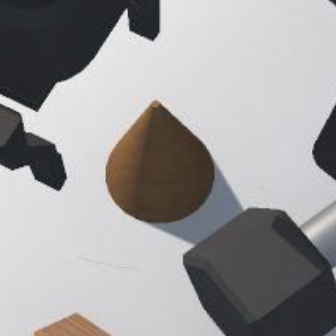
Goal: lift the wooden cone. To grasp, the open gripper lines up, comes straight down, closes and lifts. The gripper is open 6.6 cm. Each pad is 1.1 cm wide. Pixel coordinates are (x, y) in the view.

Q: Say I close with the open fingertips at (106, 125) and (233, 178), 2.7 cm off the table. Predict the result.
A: It's held firmly, and lifts cleanly.
